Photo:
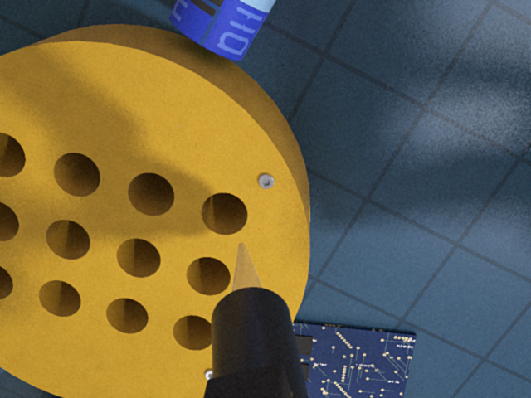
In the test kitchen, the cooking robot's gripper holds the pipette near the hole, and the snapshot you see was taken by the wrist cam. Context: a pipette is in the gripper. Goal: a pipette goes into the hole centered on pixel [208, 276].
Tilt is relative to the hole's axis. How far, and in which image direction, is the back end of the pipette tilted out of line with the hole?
9.7° to the right

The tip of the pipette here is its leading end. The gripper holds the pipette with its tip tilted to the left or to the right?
The tip is tilted to the left.

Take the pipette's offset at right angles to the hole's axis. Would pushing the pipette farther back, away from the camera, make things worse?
No

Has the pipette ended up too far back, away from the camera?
No

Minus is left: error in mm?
7.6 mm
